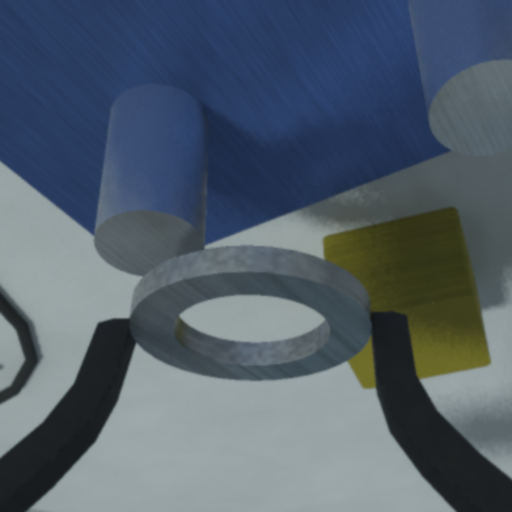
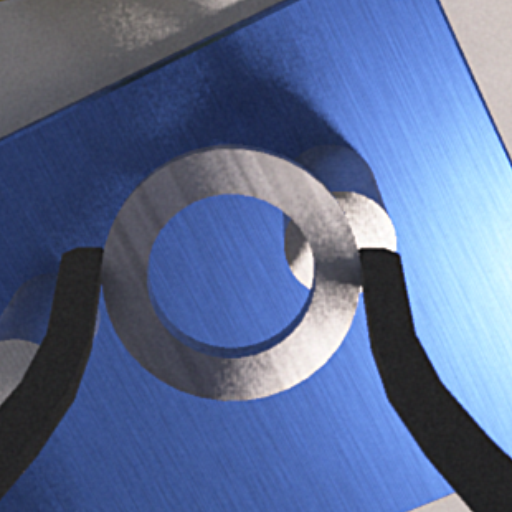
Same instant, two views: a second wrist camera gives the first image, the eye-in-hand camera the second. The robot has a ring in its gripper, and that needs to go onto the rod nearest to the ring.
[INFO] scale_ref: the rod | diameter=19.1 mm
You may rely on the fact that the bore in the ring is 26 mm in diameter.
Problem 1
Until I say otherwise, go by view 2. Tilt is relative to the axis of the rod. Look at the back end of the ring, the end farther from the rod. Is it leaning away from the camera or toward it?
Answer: Toward it
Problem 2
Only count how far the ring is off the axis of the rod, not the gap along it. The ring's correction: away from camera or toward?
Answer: Away from the camera.
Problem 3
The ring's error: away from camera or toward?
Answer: Toward the camera.
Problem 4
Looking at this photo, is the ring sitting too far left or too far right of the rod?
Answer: It's sitting too far left.
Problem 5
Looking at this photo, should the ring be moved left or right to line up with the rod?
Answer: It should be moved right.
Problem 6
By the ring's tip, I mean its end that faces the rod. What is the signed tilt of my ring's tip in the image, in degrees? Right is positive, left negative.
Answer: -2°
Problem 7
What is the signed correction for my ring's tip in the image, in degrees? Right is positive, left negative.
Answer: 2°
